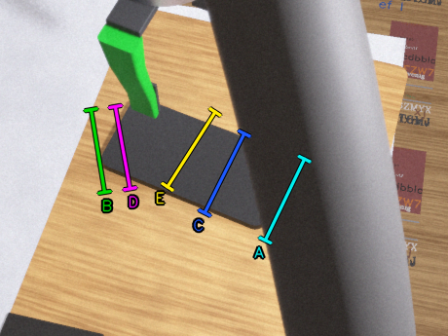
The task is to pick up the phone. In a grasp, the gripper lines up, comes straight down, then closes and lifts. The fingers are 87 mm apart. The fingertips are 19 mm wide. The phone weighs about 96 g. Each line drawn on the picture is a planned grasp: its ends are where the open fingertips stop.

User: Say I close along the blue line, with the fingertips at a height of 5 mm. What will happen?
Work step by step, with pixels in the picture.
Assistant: Open fingertips: (204, 212) and (244, 133)
Way in: clear.
The fingers overlap it by 4 mm from their tips.
Width at the pads: 77 mm
Once gripped, the pads press on it head-on.
Weight: about 96 g
Center of mass: (196, 161), 29 mm horizontally from the middle of where it's gripped
The pads can hold that.
Answer: It's held firmly, and lifts cleanly.
